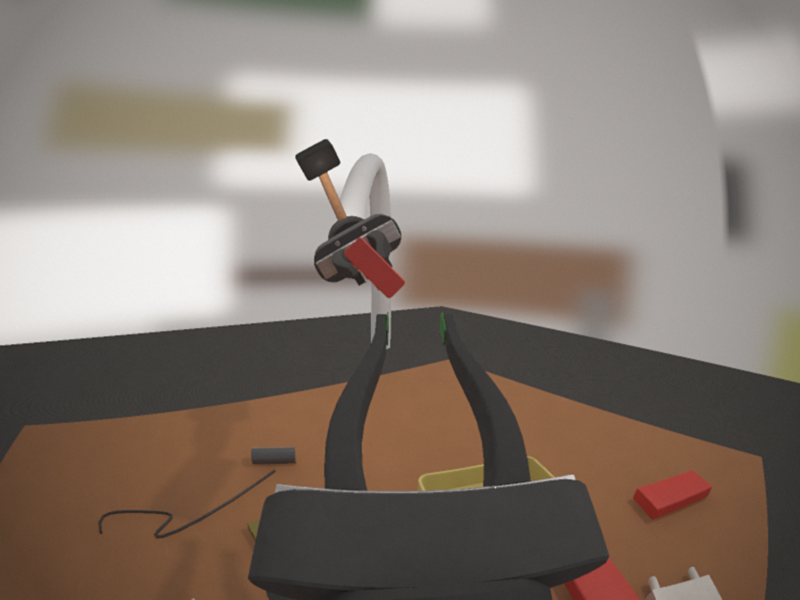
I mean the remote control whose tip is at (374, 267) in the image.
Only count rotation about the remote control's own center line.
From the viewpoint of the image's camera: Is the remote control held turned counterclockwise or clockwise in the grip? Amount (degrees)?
counterclockwise, 15 degrees
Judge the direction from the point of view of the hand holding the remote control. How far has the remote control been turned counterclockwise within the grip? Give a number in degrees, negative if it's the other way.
-15
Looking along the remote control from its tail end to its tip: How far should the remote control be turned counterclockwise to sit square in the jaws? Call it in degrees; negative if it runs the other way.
15
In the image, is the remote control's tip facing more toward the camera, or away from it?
toward
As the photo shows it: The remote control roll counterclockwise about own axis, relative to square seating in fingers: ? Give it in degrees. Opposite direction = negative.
15
